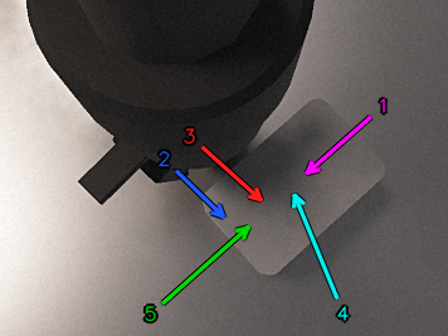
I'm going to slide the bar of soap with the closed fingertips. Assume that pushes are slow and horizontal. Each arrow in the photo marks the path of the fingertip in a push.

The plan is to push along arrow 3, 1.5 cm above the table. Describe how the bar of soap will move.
It slides, and turns counterclockwise by about 25° (seen from above).
